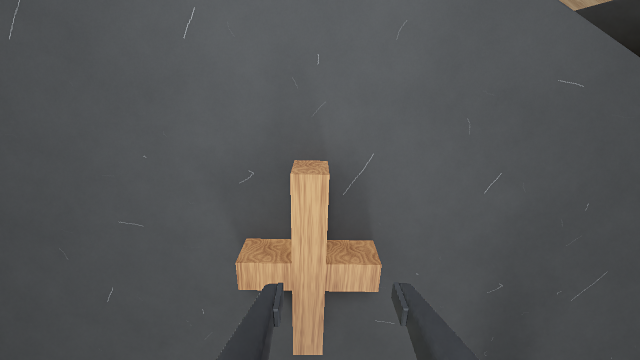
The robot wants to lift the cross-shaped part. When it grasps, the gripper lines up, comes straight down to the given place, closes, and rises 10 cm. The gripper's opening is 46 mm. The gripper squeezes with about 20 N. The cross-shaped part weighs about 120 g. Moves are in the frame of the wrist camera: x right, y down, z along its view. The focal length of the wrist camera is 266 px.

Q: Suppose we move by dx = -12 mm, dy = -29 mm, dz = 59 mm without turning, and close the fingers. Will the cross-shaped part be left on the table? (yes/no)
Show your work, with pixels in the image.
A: Open fingertips: (277, 207) and (348, 207)
Their height above the table: 37 mm
Way in: clear.
Between the pads: nothing. They close 5 mm short of it.
Answer: yes

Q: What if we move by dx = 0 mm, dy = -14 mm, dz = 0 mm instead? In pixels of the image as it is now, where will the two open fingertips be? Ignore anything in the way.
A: (283, 256) and (391, 256)

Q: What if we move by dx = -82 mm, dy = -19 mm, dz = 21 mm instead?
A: (126, 234) and (217, 234)

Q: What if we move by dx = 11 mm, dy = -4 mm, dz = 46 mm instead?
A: (312, 250) and (389, 250)
